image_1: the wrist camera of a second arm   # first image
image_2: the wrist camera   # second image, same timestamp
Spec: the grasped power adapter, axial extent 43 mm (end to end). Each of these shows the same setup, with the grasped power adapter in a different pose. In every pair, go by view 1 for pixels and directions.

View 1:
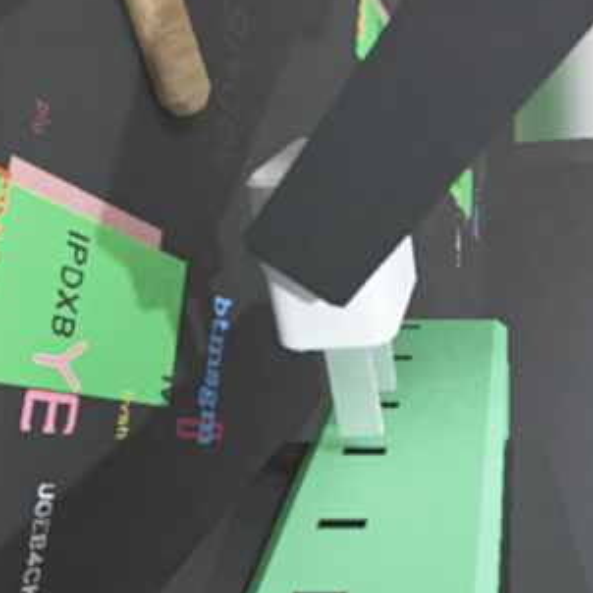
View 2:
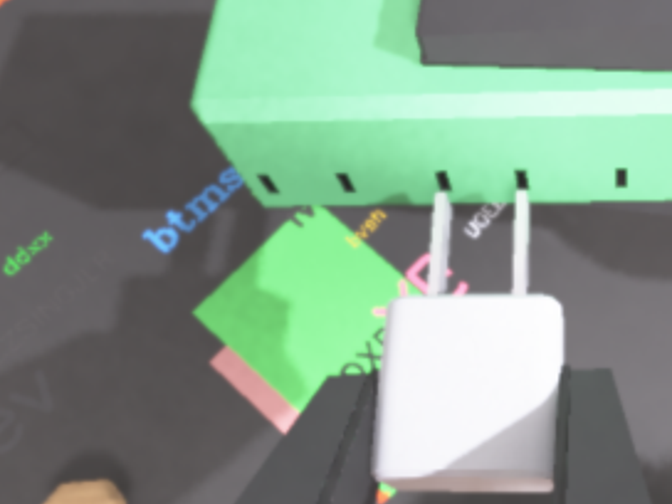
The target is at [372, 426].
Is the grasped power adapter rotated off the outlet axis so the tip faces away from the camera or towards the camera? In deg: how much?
towards, 1 degree
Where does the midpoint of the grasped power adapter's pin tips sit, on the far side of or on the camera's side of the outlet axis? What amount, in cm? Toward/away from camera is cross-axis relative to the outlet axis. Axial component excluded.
camera's side, 0.02 cm
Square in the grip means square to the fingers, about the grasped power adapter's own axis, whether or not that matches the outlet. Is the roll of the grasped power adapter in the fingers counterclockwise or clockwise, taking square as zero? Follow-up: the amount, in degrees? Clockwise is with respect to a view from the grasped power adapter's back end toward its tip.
clockwise, 1 degree
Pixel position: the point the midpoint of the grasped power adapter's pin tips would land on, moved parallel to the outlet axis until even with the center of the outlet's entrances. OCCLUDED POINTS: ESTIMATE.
[372, 427]
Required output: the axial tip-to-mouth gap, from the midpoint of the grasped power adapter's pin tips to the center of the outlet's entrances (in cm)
0.32 cm

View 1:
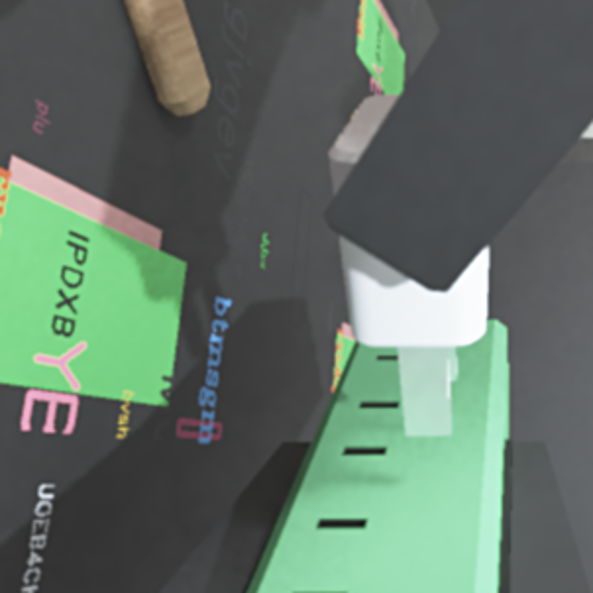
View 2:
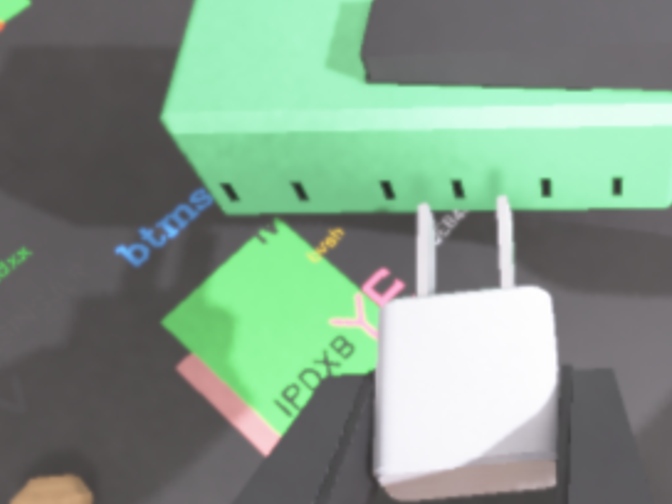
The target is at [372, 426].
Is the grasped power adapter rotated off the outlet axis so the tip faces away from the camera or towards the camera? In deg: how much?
away, 4 degrees
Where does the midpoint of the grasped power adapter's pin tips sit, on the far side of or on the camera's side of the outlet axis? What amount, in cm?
camera's side, 1.16 cm
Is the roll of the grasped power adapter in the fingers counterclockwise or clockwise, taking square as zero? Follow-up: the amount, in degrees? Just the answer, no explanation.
0 degrees
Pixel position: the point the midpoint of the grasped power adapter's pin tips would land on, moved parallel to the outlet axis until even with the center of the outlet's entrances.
[436, 464]
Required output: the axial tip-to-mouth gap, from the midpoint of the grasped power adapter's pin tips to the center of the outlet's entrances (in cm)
1.07 cm

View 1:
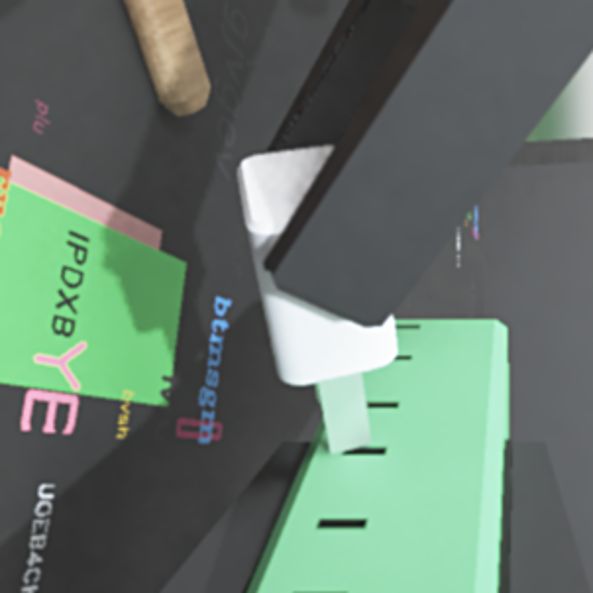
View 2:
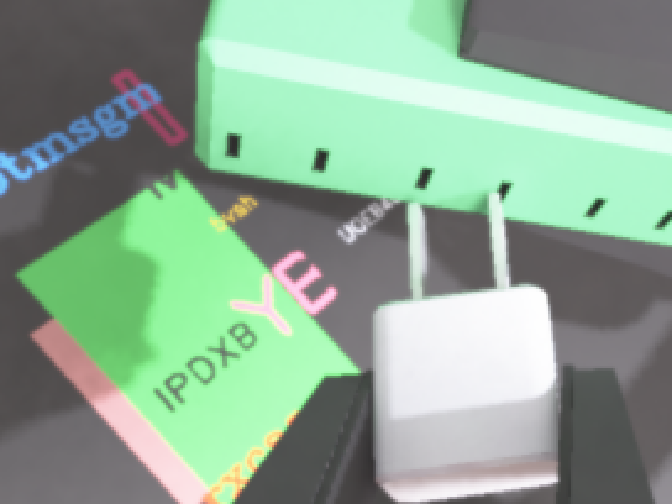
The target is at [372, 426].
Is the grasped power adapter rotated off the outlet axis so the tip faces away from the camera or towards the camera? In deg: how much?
away, 7 degrees
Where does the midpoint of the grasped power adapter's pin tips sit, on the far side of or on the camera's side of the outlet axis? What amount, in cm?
far side, 0.12 cm
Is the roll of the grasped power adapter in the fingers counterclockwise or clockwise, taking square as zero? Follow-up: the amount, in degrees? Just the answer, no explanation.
0 degrees
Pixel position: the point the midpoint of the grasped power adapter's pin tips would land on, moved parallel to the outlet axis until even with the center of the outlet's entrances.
[344, 426]
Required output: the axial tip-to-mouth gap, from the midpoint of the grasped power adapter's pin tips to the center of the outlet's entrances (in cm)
0.10 cm

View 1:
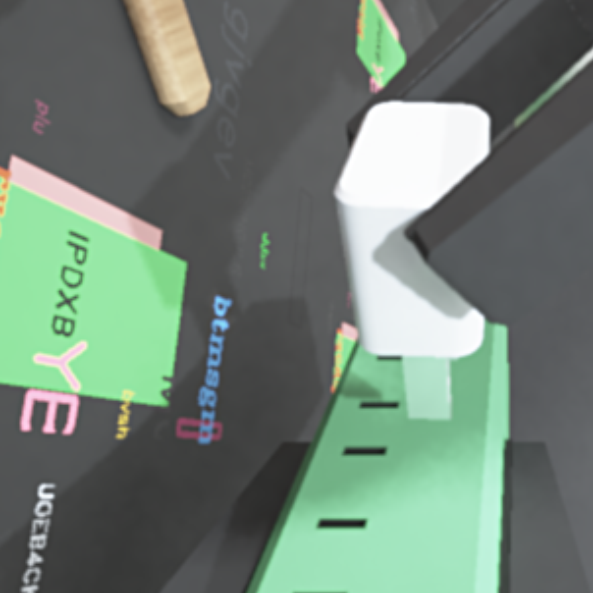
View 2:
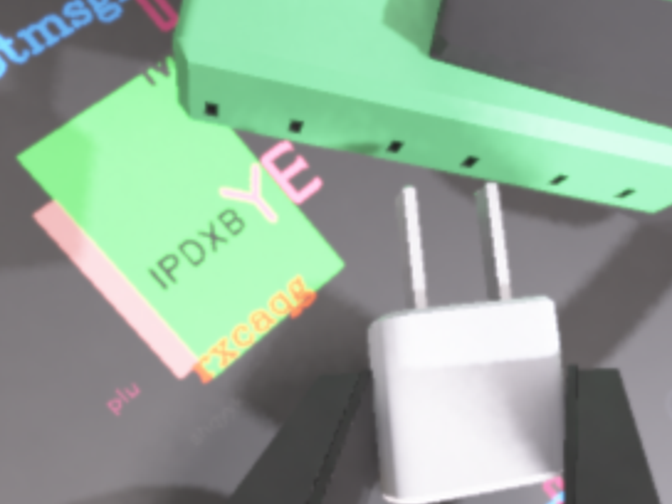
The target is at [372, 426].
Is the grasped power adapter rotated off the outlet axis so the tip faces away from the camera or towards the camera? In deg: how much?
away, 14 degrees
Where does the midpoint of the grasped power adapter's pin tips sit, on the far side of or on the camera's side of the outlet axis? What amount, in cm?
camera's side, 0.27 cm
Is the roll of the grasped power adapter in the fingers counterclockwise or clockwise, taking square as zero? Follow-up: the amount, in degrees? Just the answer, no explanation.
clockwise, 24 degrees
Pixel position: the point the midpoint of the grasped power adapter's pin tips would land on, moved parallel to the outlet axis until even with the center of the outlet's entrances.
[437, 429]
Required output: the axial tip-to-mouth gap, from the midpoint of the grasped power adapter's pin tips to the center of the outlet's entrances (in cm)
0.84 cm
